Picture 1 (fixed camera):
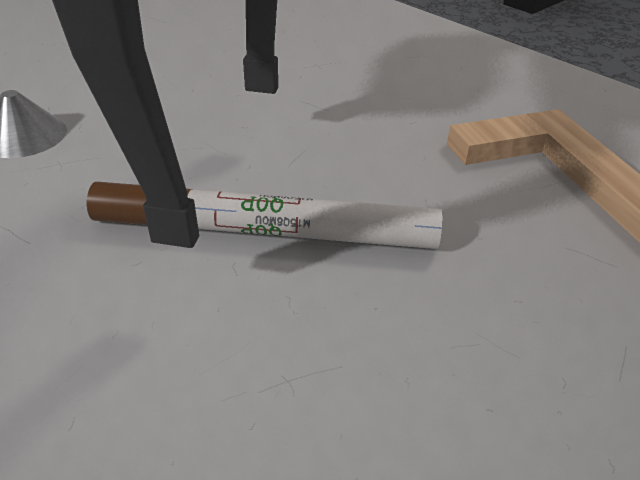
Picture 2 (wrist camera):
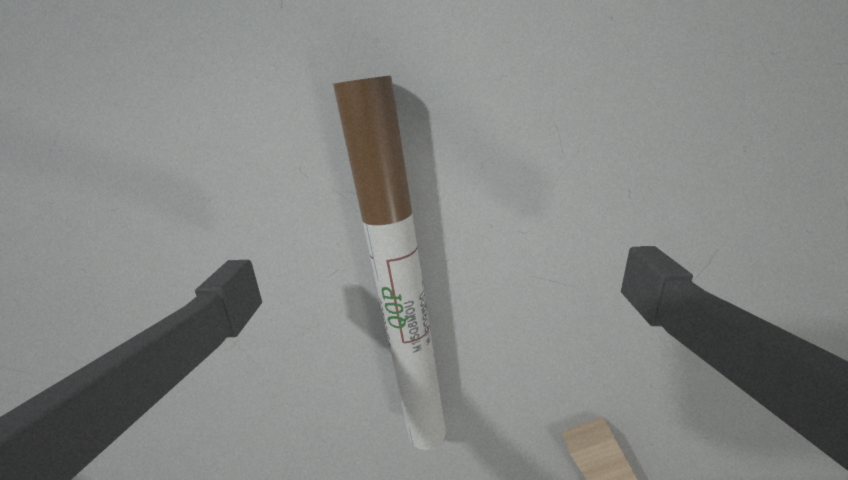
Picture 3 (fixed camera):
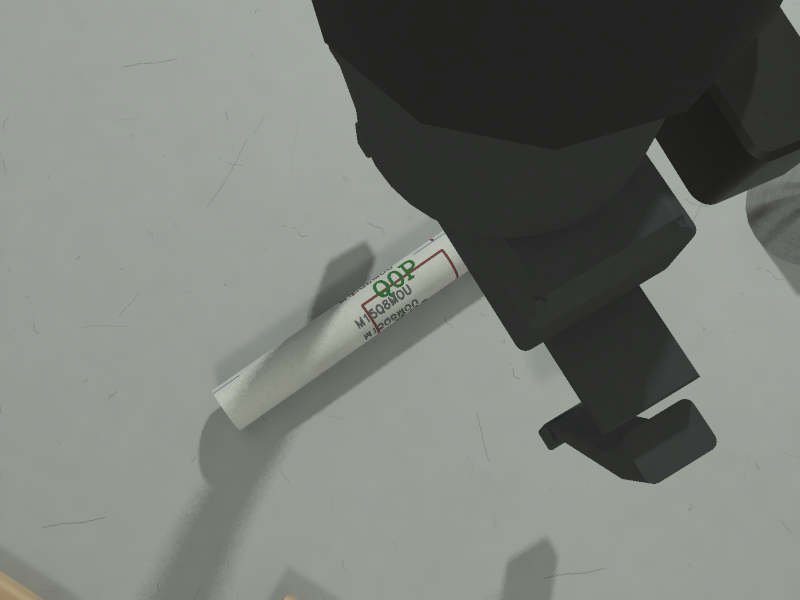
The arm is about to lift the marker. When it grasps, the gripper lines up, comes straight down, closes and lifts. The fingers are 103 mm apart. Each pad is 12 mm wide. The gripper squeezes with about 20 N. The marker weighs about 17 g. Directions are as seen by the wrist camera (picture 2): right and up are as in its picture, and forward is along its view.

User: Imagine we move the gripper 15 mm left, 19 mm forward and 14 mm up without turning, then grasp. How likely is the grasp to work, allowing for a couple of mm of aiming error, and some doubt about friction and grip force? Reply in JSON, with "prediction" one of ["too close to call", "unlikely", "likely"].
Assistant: {"prediction": "likely"}

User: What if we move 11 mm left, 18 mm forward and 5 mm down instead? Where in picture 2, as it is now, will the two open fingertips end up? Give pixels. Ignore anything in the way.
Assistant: (249, 289) and (559, 280)
